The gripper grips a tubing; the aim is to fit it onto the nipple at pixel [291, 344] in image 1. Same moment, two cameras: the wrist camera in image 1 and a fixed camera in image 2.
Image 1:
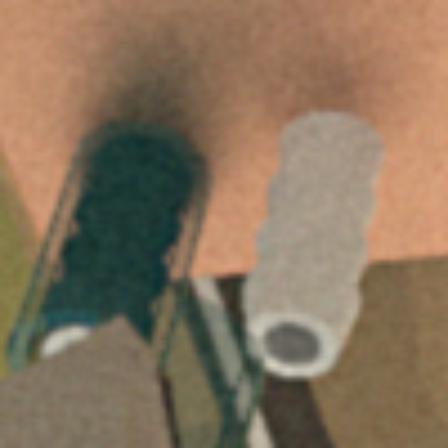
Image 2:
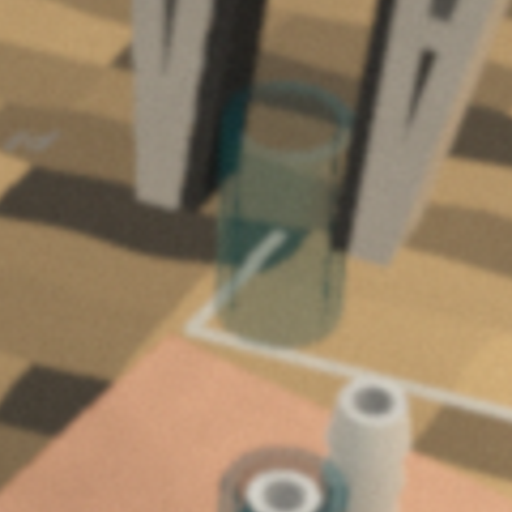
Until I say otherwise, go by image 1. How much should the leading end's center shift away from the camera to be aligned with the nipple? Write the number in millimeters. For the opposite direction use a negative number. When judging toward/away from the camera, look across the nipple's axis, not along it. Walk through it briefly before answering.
Image 1: leading end at (178, 355), nipple at (291, 344)
Image 2: leading end at (279, 309), nipple at (373, 401)
Let g be the gap along the axis, d the offset away from image 1's camera, and s the offset to the right in image 1
s ≈ -8.6 mm
In image 1 it looks 2.7 mm out along the axis: 0.71 g + 0.7 d + 0.02 s = 2.7
In image 2 it looks 8.7 mm out along the axis: 0.72 g - 0.53 d + 0.44 s = 8.7
Solving: g = 11.7 mm, d = -7.7 mm
Final answer: +7.7
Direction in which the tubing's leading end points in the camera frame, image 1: [0.29, -0.62, 0.73]
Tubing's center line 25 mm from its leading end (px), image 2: (288, 130)
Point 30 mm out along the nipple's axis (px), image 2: (401, 198)
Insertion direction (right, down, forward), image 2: [-0.23, 0.71, 0.66]
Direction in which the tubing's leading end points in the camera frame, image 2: [-0.20, 0.72, 0.67]
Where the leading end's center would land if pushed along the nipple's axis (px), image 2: (271, 385)
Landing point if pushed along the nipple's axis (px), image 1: (204, 255)
